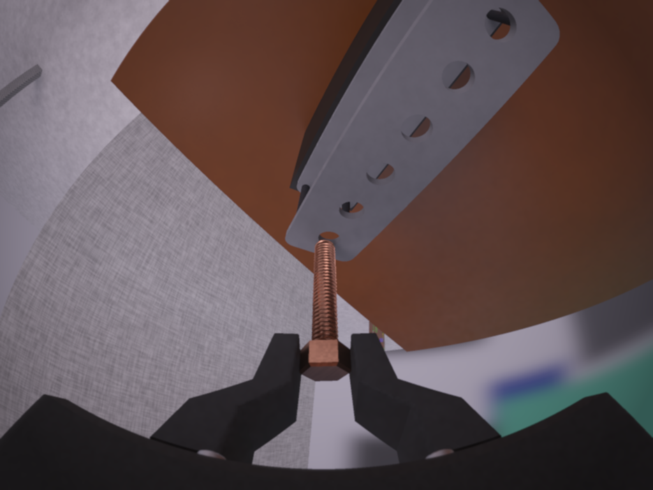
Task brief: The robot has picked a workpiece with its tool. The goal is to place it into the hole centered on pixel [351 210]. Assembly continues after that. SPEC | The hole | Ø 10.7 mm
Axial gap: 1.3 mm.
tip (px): (324,247)
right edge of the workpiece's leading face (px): (334,247)
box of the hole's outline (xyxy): [339, 201, 364, 218]
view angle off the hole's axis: 46.1°
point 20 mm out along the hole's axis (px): (351,249)
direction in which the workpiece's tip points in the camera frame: [-0.01, -0.64, 0.77]
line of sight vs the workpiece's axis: 39.9°
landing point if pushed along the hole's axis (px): (324,244)
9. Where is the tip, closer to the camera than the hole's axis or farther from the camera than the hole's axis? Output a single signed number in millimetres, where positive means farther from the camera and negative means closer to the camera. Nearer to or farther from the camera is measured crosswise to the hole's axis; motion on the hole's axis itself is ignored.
25.7
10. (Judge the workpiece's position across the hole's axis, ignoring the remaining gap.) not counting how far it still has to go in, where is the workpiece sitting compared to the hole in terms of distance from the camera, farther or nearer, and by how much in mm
farther, 25.7 mm
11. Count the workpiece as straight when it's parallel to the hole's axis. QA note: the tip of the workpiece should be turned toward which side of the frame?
Right
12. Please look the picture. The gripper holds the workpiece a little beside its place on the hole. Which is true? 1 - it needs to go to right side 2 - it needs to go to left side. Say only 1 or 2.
1
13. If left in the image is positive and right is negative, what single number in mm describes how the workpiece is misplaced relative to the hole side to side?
+11.2 mm
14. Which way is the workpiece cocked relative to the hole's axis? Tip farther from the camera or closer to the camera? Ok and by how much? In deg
14.6° farther
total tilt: 15.2°
